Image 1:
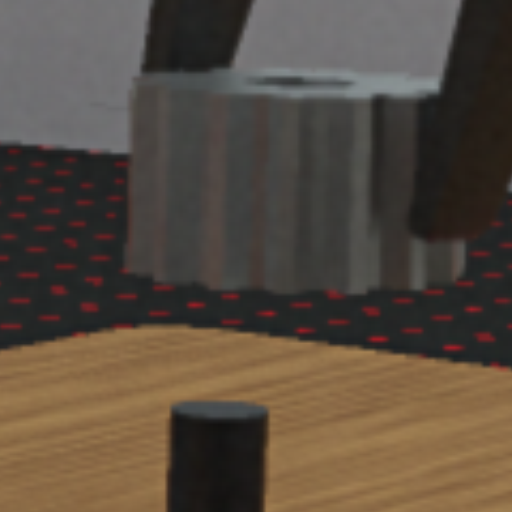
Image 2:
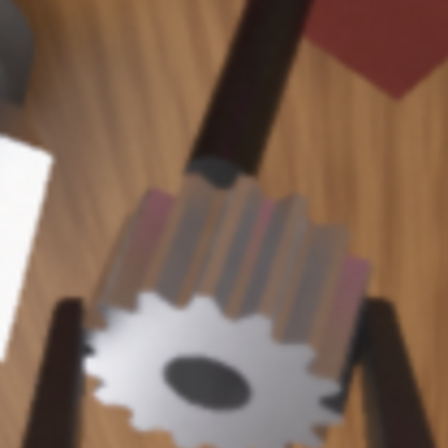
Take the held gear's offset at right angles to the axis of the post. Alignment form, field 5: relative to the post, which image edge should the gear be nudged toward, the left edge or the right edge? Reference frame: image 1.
Left edge
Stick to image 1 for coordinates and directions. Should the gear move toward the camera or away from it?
away
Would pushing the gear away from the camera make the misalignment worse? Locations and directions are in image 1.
No
